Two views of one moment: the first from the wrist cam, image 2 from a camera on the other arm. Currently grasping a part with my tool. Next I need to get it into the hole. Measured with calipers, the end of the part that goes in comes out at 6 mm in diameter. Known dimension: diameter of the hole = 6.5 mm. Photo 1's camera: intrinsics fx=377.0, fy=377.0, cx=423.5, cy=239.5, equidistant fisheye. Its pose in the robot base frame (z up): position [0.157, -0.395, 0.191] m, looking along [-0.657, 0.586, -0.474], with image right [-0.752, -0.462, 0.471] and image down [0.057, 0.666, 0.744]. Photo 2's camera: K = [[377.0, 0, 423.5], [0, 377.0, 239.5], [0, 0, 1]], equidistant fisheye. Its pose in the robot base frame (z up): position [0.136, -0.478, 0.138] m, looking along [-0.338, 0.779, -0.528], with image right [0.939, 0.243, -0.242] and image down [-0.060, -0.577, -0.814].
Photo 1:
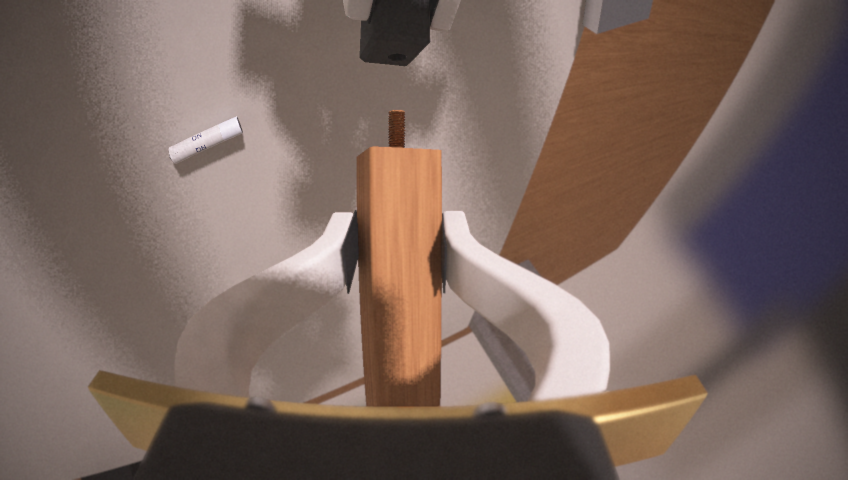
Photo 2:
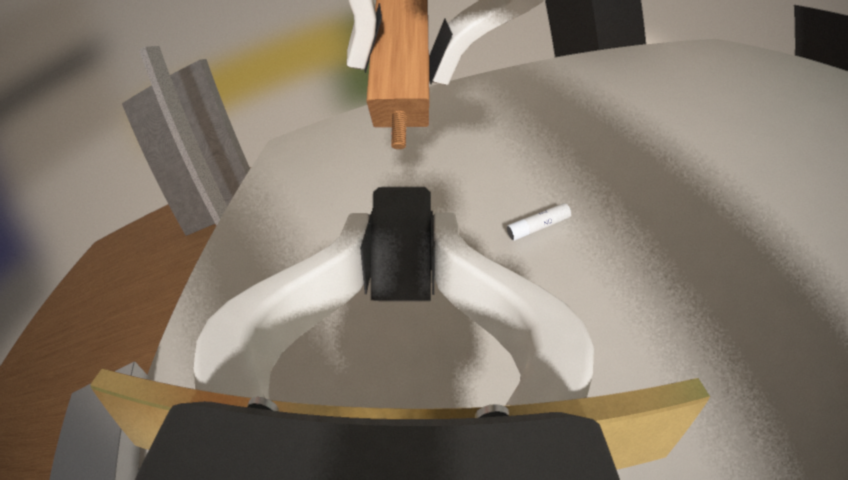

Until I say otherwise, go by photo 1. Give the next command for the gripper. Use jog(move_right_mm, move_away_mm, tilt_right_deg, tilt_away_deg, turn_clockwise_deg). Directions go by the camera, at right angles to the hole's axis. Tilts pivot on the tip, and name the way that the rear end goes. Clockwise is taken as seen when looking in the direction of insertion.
jog(0.0, 0.0, 0, 0, 0)
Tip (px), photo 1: (396, 111)
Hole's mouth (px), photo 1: (397, 57)
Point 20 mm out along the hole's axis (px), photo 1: (396, 109)
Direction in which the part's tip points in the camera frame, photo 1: [-0.01, -1.00, -0.08]
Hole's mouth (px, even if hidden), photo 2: (397, 197)
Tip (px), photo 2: (398, 146)
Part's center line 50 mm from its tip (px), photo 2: (401, 47)
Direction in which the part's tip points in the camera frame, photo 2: [0.00, 0.98, -0.18]
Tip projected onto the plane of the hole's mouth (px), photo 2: (397, 197)
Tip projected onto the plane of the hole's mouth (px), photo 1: (397, 57)
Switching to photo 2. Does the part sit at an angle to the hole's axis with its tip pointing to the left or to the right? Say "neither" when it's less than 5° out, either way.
neither
